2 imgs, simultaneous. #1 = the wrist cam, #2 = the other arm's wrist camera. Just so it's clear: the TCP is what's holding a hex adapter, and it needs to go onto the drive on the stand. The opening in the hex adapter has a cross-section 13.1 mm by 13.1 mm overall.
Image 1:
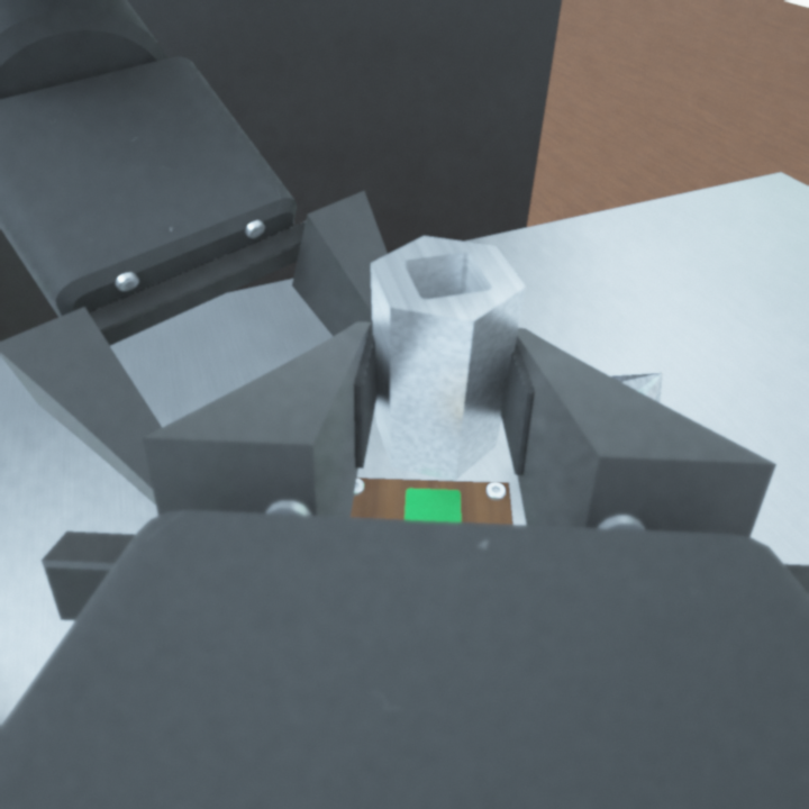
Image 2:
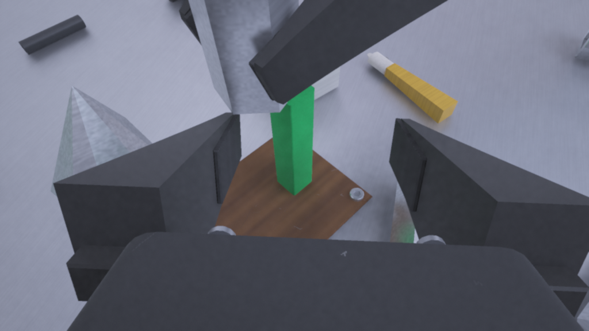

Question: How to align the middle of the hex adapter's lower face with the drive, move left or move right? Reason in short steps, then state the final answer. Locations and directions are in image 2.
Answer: Lower end at (257, 86), drive at (290, 88)
Gap along the axis ≈ 10.3 mm
Pushed straight on, it lands at (260, 108)
Its miss has a component of 31.7 px left
Scale that way ≈ 2.81 px/mm
Offset = 31.7 / 2.81 = 11.3 mm
=> Right
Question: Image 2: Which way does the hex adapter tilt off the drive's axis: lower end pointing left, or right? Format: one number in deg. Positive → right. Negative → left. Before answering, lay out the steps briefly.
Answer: Lower end at (257, 86)
20 mm back along its center line: (249, 32)
If it were straight, that would be at (250, 32)
The difference has a component of 1.4 px left
At about 3.57 px/mm, that's 1.4 / 3.57 = 0.4 mm
Its rear end leans asin(0.4 / 20) = 1° that way, so its lower end points right
=> 1
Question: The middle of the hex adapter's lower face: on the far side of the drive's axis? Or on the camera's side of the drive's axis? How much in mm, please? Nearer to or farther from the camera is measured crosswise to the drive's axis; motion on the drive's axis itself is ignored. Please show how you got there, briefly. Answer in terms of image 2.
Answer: Image 2: lower end at (257, 86), drive at (290, 88)
Image 1: lower end at (435, 434), drive at (432, 511)
Let g be the gap along the axis, d the offset away from image 2's camera, and s the offset to the right in image 2
s ≈ -11.3 mm
In image 2 it looks 1.1 mm out along the axis: 0.73 g + 0.68 d + 0.04 s = 1.1
In image 1 it looks 17.7 mm out along the axis: 0.56 g - 0.5 d - 0.66 s = 17.7
Solving: g = 10.4 mm, d = -8.9 mm
=> 8.9 mm to the camera's side
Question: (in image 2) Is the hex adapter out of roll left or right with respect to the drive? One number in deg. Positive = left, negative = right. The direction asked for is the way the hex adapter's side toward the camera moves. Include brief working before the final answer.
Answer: Across its lower end, its midline runs from (226, 75) to (291, 98)
Matched to the drive, that would run from (234, 69) to (283, 105)
So it's rolled about 18° right
=> -18
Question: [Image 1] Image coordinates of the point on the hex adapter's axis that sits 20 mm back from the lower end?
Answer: (439, 369)
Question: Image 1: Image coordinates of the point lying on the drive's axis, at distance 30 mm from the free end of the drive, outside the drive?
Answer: (437, 422)
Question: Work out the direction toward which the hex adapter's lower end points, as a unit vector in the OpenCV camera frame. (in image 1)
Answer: [-0.01, 0.71, 0.71]
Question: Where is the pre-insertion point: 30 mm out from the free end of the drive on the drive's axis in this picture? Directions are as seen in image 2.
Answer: (287, 12)
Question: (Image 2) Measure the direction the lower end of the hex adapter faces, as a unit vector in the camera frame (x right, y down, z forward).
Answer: [0.04, 0.58, 0.81]
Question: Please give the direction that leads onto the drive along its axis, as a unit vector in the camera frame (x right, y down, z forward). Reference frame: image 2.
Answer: [0.02, 0.58, 0.82]
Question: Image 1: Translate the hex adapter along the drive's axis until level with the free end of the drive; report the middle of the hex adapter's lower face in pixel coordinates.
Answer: (433, 462)
